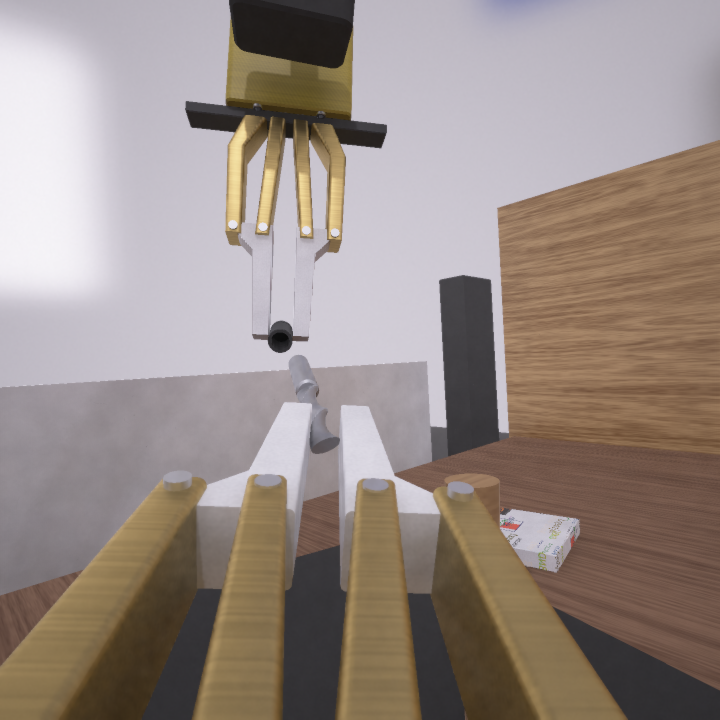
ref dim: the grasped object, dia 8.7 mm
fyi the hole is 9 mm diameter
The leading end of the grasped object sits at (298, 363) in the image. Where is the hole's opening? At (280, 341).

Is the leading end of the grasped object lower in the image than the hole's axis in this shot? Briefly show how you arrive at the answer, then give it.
Leading end at (298, 363), hole at (280, 341)
Gap along the axis ≈ 29.3 mm
Pushed straight in, it lands at (297, 349)
Its miss has a component of 8.4 px down in the image
Scale that way ≈ 1.97 px/mm
Offset = 8.4 / 1.97 = 4.3 mm
Final answer: yes
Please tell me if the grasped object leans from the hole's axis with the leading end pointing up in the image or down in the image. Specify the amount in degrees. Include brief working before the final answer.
Leading end at (298, 363)
50 mm back along its center line: (312, 406)
If it were straight, that would be at (299, 401)
The difference has a component of 5.7 px down in the image
At about 2.83 px/mm, that's 5.7 / 2.83 = 2.0 mm
Its rear end leans asin(2.0 / 50) = 2° that way, so its leading end points up in the image
Final answer: up, 2°
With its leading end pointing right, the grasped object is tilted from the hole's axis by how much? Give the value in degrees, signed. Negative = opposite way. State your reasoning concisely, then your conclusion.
Leading end at (298, 363)
50 mm back along its center line: (312, 406)
If it were straight, that would be at (299, 401)
The difference has a component of 13.0 px right
At about 3.01 px/mm, that's 13.0 / 3.01 = 4.3 mm
Its rear end leans asin(4.3 / 50) = 5° that way, so its leading end points left
Final answer: -5
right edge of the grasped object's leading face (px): (306, 363)
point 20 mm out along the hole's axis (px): (278, 350)
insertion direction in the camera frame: [-0.14, -0.24, 0.96]
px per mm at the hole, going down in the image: 2.0
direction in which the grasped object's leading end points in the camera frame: [-0.22, -0.28, 0.93]
